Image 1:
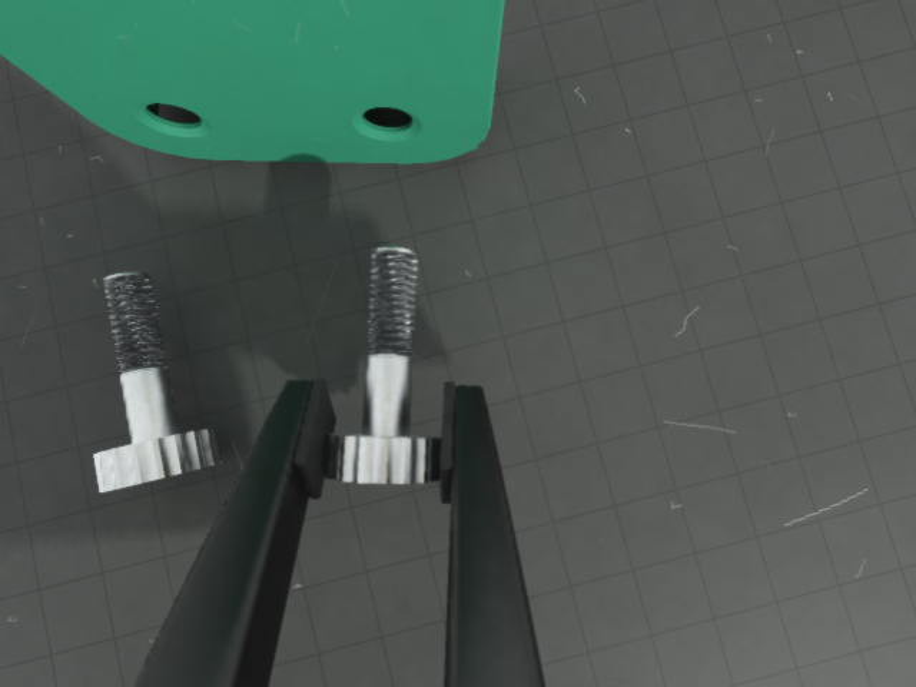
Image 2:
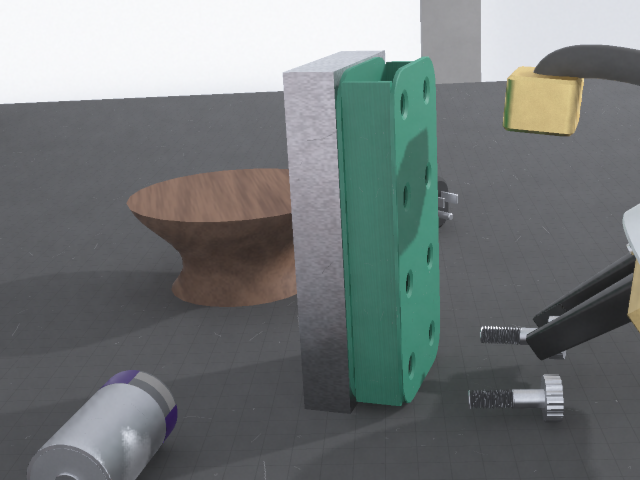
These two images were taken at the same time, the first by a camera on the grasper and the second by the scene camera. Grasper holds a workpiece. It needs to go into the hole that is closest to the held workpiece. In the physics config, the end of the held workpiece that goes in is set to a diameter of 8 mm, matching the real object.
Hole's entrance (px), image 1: (387, 125)
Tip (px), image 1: (394, 253)
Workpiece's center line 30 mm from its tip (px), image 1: (386, 432)
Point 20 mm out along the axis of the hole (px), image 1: (383, 237)
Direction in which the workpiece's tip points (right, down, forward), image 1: [0.03, -0.99, 0.14]
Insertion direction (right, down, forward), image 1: [0.02, -1.00, 0.10]
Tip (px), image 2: (481, 334)
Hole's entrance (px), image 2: (431, 333)
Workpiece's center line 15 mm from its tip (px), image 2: (514, 336)
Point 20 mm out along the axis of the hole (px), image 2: (474, 336)
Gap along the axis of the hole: 22.7 mm
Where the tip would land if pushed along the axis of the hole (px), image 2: (432, 330)
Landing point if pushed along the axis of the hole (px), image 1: (399, 124)
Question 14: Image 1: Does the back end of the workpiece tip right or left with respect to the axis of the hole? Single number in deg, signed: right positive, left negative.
-1
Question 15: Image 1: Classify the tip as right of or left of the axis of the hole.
Right
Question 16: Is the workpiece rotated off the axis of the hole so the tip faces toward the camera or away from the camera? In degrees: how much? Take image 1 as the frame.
Away, 3°
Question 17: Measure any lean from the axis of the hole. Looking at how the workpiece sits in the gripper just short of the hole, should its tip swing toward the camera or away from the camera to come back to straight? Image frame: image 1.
Its tip should swing 3° toward the camera.
